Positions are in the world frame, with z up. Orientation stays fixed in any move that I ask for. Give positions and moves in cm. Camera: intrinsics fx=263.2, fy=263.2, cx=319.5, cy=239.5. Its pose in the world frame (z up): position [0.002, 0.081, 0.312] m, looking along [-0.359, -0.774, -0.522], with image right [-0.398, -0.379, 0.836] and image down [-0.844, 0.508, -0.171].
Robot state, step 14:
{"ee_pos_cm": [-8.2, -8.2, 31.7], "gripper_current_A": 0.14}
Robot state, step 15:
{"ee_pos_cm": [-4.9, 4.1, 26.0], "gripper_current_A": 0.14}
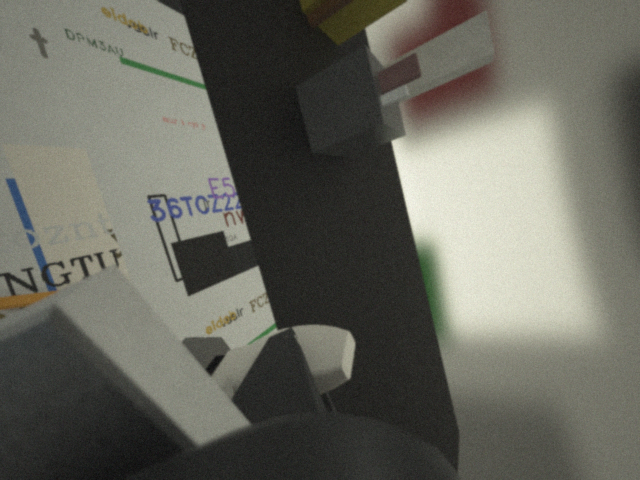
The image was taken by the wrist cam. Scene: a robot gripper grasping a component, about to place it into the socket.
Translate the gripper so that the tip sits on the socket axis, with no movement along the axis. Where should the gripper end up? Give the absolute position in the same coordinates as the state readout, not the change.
[-5.5, 4.0, 26.0]

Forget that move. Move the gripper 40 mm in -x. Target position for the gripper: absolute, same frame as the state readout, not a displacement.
[-8.9, 4.1, 26.0]

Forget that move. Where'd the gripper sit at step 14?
[-8.2, -8.2, 31.7]
